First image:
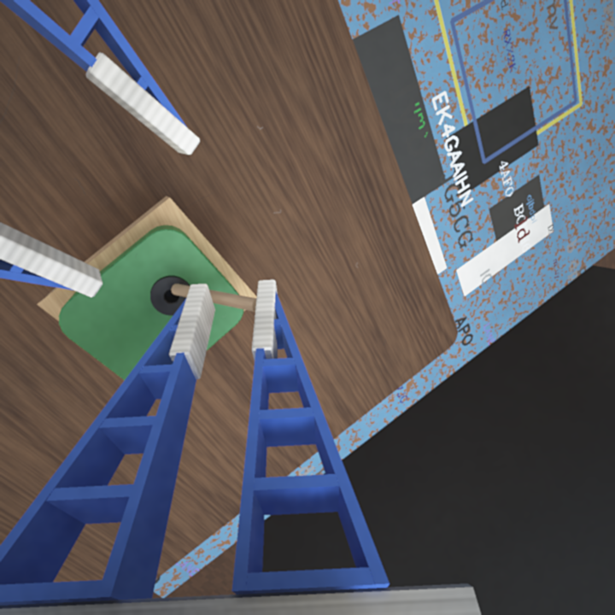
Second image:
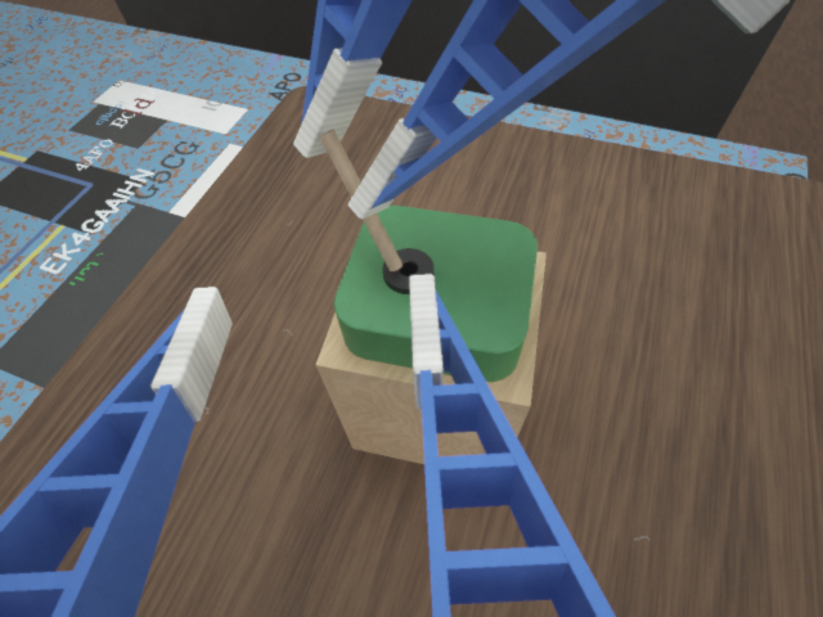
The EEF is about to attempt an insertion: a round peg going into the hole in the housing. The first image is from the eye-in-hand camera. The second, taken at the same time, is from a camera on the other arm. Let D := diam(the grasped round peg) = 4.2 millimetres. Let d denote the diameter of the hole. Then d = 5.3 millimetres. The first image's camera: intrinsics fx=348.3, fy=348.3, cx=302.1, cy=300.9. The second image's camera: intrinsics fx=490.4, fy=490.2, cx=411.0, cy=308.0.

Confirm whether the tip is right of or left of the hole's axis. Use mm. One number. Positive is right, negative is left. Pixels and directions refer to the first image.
2

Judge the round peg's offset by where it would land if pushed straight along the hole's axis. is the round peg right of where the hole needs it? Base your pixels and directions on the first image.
yes

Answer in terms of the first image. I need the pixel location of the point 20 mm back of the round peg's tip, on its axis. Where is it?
(211, 296)

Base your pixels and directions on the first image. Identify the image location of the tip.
(176, 289)

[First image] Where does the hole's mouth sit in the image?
(172, 296)

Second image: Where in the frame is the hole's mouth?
(408, 268)

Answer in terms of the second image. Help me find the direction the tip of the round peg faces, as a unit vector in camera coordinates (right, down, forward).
[0.41, 0.78, 0.48]

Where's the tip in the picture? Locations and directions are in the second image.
(396, 267)

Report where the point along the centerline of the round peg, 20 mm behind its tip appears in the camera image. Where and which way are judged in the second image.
(365, 207)

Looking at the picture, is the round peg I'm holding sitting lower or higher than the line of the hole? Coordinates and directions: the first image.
higher

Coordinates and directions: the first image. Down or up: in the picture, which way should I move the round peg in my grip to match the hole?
down

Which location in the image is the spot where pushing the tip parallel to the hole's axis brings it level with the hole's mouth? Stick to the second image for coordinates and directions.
(396, 269)

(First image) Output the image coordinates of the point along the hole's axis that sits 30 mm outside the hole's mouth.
(175, 322)

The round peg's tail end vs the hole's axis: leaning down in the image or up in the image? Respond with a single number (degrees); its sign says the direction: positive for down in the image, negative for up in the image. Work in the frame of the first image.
-2

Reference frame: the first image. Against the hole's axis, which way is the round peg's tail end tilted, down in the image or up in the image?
up

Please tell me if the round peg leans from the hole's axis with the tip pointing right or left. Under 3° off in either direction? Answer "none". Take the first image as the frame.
left

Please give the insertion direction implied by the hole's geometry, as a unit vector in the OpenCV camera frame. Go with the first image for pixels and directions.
[-0.36, -0.28, 0.89]

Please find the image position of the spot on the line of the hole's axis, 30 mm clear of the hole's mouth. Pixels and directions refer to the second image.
(402, 192)

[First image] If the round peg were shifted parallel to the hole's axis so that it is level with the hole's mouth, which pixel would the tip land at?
(176, 288)

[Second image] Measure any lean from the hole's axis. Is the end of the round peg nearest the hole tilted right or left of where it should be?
right
